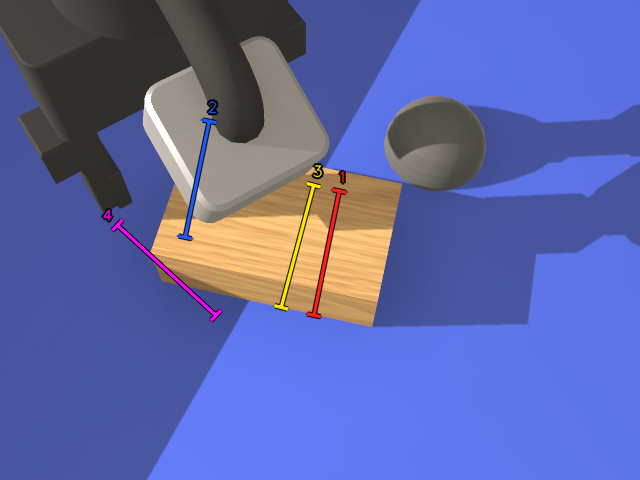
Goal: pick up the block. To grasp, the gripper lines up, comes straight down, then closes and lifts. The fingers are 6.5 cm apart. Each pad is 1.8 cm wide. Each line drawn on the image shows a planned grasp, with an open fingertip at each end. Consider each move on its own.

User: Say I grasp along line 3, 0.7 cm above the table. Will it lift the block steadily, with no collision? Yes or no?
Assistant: Yes

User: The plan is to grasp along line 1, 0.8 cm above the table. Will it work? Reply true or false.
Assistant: true
